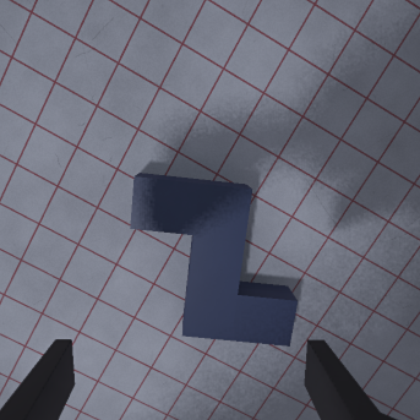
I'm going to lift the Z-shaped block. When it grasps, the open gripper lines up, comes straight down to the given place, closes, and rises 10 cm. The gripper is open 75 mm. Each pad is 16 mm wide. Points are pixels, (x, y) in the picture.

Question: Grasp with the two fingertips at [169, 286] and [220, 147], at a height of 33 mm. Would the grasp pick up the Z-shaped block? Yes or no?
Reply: No
